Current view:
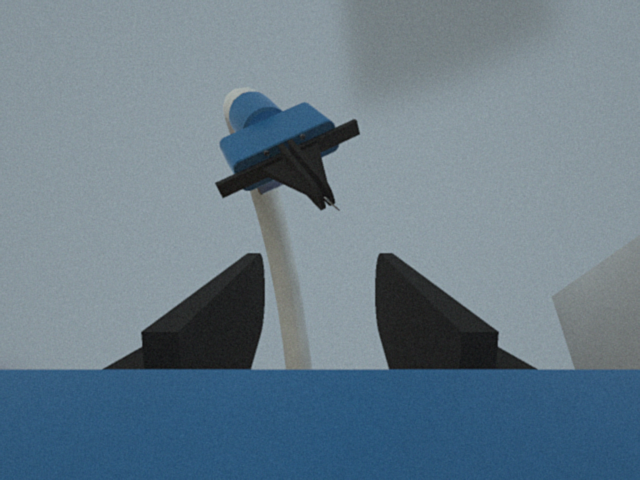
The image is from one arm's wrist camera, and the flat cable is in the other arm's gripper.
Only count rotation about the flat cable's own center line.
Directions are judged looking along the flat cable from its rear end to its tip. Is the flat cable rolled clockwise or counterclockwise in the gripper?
clockwise
